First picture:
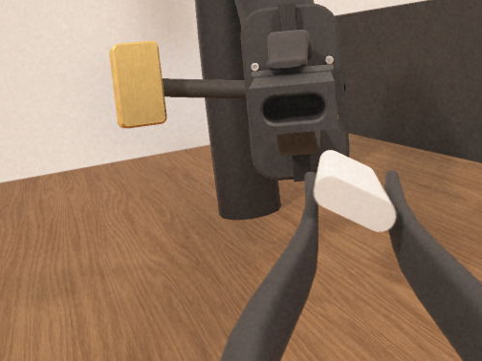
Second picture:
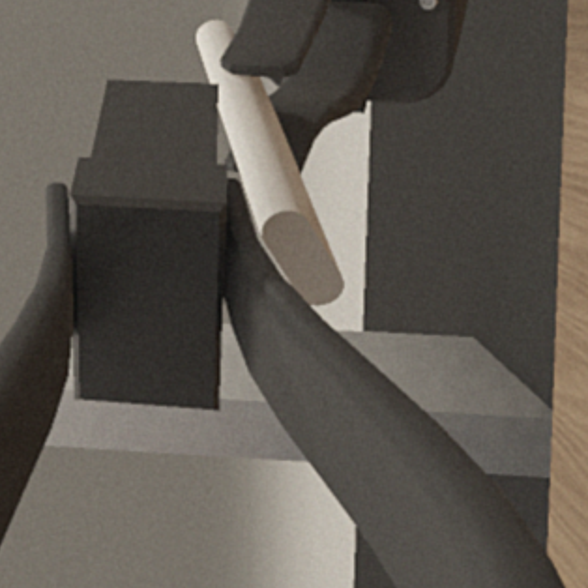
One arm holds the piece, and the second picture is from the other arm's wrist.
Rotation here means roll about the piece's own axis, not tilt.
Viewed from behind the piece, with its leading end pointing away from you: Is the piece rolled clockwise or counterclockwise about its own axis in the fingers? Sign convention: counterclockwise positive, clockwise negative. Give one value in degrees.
-26

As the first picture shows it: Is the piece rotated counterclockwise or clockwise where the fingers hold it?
clockwise

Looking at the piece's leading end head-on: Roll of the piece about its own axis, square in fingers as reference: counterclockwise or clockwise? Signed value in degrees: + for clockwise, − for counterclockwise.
-26

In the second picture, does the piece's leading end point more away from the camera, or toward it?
toward

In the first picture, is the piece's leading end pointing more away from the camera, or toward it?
away

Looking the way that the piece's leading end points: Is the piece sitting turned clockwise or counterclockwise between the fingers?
clockwise
